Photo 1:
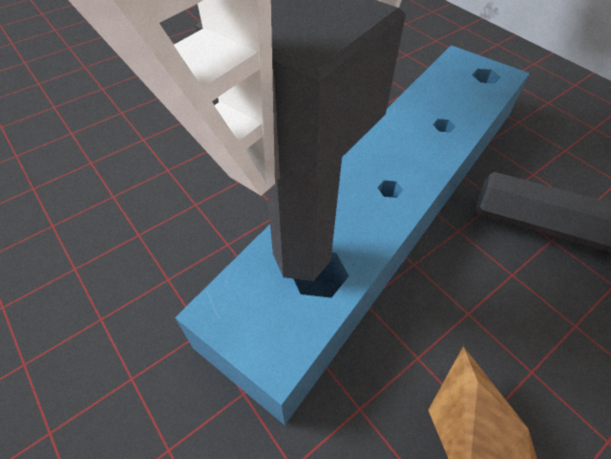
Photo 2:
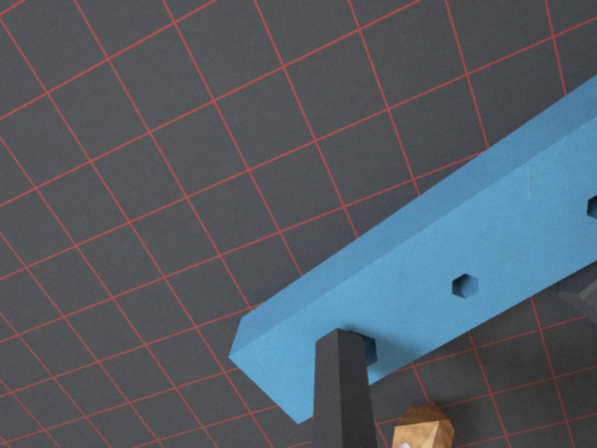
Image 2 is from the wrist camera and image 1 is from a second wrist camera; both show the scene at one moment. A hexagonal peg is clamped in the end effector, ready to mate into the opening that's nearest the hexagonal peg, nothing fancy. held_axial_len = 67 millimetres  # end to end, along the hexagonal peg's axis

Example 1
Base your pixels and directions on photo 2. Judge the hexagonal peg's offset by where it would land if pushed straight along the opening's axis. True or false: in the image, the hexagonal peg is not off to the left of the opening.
False
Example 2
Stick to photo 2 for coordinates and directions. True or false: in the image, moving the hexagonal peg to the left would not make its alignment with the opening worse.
False
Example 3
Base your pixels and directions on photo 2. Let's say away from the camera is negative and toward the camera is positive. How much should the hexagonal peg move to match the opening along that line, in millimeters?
-4.1 mm
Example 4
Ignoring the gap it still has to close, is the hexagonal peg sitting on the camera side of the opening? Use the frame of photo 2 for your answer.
Yes
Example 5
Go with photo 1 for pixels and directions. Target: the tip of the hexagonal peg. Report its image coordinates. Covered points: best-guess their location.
(301, 259)
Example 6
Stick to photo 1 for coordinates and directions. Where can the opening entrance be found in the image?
(318, 272)
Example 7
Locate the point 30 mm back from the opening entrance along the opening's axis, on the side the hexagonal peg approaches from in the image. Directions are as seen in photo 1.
(322, 203)
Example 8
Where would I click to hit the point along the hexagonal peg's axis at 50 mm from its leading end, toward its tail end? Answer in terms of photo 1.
(302, 109)
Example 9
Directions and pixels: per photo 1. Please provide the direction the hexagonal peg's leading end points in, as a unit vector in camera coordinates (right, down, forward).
[-0.01, 0.60, 0.80]
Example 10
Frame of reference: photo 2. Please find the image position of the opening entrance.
(352, 352)
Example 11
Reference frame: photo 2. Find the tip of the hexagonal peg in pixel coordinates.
(340, 347)
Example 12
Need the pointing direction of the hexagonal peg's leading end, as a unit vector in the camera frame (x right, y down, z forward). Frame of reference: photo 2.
[0.06, -0.37, 0.93]
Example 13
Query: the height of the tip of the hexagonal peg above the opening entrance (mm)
2.6 mm
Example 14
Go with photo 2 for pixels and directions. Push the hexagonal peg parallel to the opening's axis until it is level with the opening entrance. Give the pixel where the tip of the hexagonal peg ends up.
(340, 341)
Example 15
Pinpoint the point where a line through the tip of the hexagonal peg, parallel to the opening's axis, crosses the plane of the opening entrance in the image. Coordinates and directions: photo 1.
(301, 264)
